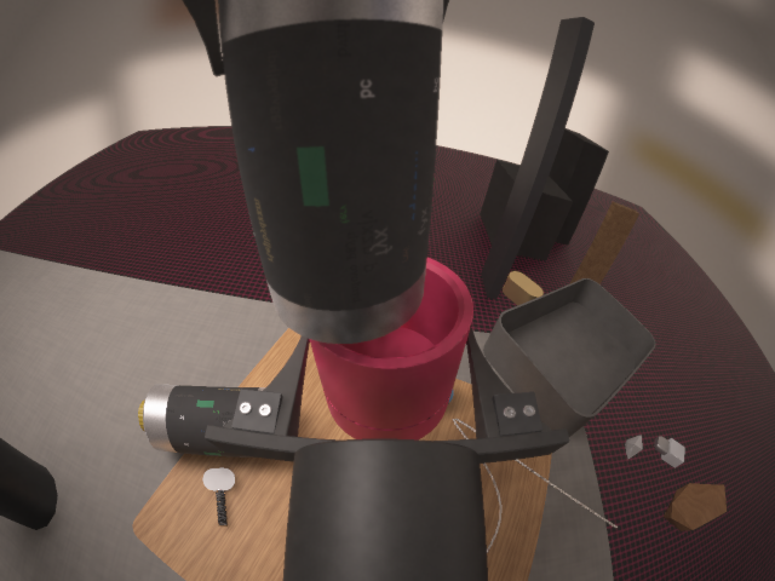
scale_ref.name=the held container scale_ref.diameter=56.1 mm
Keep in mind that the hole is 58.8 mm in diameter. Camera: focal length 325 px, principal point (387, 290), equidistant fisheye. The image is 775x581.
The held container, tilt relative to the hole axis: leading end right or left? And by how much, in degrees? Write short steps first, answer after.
Leading end at (348, 289)
50 mm back along its center line: (337, 158)
If it were straight, that would be at (337, 158)
The difference has a component of 0.0 px right
At about 3.43 px/mm, that's 0.0 / 3.43 = 0.0 mm
Its rear end leans asin(0.0 / 50) = 0° that way
Final answer: 0°
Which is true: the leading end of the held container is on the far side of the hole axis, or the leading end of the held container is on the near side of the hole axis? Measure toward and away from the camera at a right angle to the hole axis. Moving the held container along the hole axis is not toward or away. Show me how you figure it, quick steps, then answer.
Leading end at (348, 289), hole at (388, 297)
Gap along the axis ≈ 10.8 mm
Pushed straight in, it lands at (350, 310)
Its miss has a component of 10.8 px to the near side
Scale that way ≈ 1.7 px/mm
Offset = 10.8 / 1.7 = 6.4 mm
Final answer: Near side
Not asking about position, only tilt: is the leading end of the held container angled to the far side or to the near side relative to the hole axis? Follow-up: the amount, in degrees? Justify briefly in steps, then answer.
Leading end at (348, 289)
50 mm back along its center line: (337, 158)
If it were straight, that would be at (337, 158)
The difference has a component of 0.0 px to the near side
At about 1.04 px/mm, that's 0.0 / 1.04 = 0.0 mm
Its rear end leans asin(0.0 / 50) = 0° that way
Final answer: 0°
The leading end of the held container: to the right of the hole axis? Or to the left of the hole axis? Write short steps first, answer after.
Leading end at (348, 289), hole at (388, 297)
Gap along the axis ≈ 10.8 mm
Pushed straight in, it lands at (350, 310)
Its miss has a component of 38.9 px left
Scale that way ≈ 2.48 px/mm
Offset = 38.9 / 2.48 = 15.7 mm
Final answer: Left
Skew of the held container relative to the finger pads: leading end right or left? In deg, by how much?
2° left
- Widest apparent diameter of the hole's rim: 142 px
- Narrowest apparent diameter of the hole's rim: 97 px
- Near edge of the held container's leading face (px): (346, 343)
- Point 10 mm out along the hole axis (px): (388, 278)
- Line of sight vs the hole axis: 48°
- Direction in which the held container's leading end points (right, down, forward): [0.00, 0.76, 0.65]
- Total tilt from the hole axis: 0°
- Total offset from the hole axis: 16.9 mm
